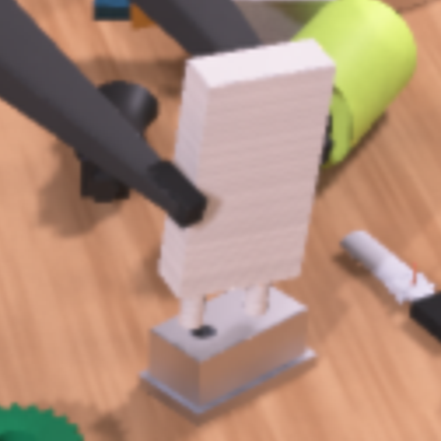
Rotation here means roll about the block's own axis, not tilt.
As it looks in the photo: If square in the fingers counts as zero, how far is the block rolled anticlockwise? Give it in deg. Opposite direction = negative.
-16
